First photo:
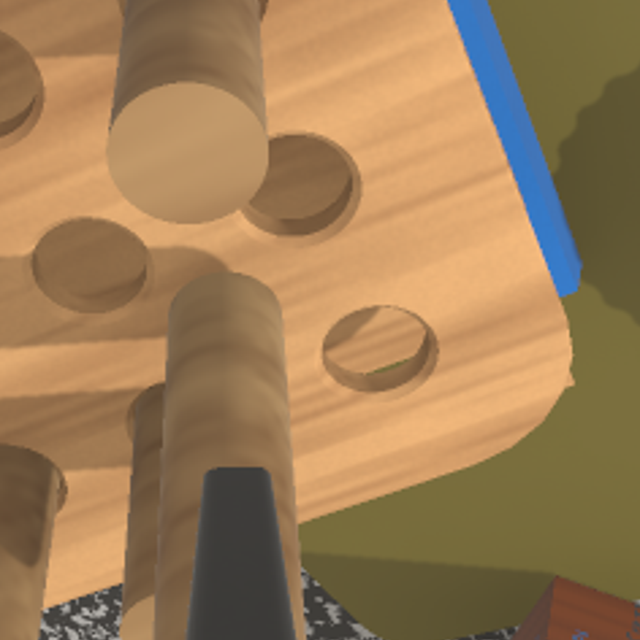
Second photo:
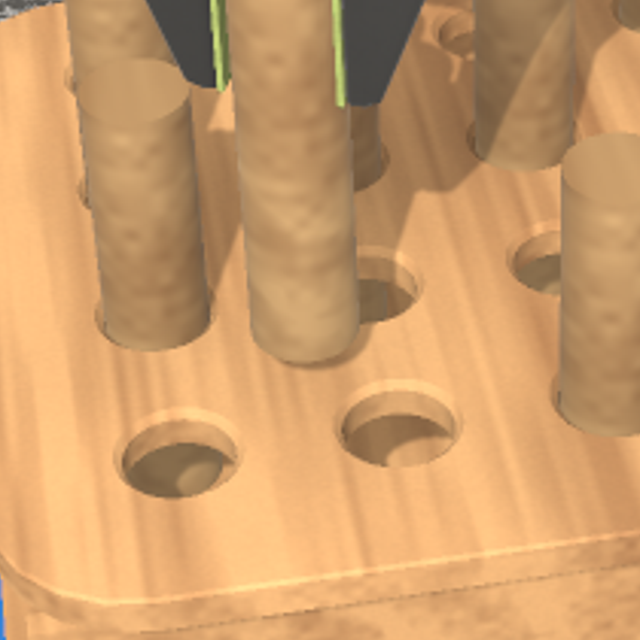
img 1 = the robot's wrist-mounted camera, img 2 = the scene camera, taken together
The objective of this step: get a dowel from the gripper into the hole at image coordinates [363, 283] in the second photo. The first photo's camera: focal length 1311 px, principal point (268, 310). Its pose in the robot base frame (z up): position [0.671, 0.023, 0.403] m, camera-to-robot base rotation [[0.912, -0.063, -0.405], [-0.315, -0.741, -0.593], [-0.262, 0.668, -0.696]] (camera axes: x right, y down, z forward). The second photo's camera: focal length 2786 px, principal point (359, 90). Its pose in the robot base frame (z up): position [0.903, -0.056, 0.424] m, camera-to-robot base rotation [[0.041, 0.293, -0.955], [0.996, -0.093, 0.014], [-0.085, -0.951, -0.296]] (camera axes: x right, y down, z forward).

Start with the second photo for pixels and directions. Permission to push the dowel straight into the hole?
No. Shift the dowel 7.0 mm right and 13.6 mm away from the camera. Then slide it straight in.

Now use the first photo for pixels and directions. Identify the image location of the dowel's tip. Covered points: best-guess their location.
(225, 318)

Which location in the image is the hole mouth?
(88, 272)

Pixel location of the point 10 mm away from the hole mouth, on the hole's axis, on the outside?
(81, 326)

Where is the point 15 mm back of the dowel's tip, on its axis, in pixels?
(226, 407)

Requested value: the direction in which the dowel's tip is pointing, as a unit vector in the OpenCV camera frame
[-0.03, -0.59, 0.81]

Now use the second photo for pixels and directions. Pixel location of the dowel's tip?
(305, 326)

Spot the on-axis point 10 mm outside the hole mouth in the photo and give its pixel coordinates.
(360, 217)

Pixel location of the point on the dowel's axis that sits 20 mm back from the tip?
(296, 187)

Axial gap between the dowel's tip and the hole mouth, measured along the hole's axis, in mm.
5.5 mm

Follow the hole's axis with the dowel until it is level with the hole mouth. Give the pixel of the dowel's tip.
(307, 362)

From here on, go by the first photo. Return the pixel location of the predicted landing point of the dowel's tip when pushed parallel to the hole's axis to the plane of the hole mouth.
(225, 289)
